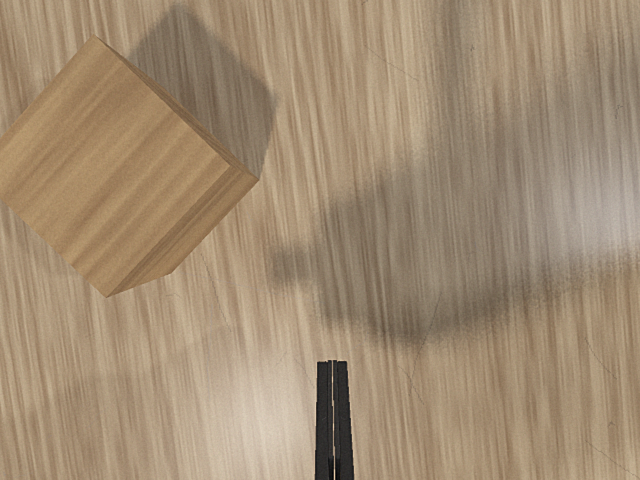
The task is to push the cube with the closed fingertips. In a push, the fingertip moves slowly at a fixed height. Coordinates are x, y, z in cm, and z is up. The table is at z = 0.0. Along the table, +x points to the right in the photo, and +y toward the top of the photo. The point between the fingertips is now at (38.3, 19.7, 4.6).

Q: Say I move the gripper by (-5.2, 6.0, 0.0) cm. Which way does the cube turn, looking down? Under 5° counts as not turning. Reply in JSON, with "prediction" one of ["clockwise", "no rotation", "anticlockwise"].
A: {"prediction": "anticlockwise"}
